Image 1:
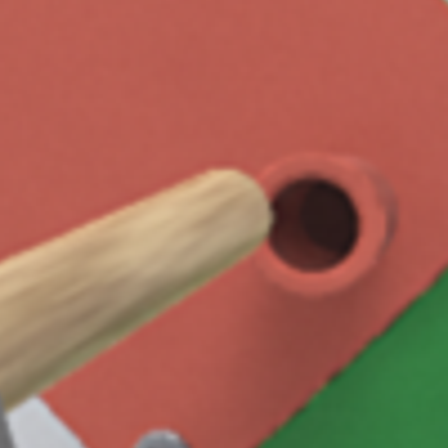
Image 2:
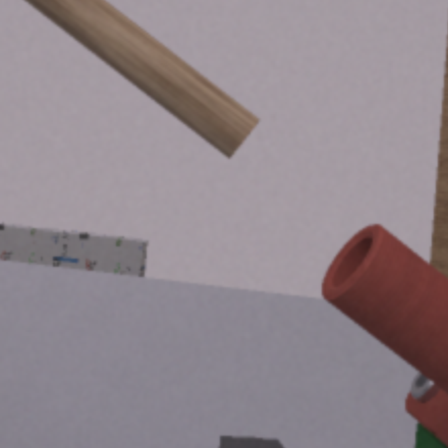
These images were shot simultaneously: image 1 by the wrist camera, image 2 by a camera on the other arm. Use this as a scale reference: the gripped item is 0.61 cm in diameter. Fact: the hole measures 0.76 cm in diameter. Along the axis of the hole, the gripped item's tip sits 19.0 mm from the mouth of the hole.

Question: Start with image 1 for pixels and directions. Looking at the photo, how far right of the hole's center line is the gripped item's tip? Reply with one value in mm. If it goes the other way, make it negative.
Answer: -4.0
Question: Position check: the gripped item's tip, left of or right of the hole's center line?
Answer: Left
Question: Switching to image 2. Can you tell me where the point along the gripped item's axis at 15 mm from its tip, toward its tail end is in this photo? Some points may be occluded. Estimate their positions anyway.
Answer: (147, 64)
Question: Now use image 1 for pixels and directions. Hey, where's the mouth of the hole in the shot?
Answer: (311, 225)
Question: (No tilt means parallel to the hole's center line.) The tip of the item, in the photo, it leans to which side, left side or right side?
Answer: right
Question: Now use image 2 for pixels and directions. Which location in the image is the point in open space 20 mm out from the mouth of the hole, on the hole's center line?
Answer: (221, 159)
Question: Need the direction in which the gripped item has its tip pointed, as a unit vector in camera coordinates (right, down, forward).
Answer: [0.79, 0.61, -0.04]
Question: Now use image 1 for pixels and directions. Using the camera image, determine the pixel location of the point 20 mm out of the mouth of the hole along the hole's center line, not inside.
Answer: (284, 237)
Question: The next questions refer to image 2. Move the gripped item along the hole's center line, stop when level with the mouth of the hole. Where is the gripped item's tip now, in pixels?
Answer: (363, 232)
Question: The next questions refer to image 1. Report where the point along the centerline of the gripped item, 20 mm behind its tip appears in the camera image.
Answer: (121, 271)
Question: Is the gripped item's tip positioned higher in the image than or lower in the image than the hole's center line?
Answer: Higher
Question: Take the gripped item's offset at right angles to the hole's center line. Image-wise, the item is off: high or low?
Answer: High
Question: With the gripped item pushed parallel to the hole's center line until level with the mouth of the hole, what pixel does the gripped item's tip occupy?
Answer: (260, 207)
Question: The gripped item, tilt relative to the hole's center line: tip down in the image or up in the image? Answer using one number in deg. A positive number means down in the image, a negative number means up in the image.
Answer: -7
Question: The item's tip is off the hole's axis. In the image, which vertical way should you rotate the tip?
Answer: Down
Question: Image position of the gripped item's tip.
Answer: (225, 215)
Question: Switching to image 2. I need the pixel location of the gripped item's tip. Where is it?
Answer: (244, 139)
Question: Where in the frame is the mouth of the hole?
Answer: (349, 259)
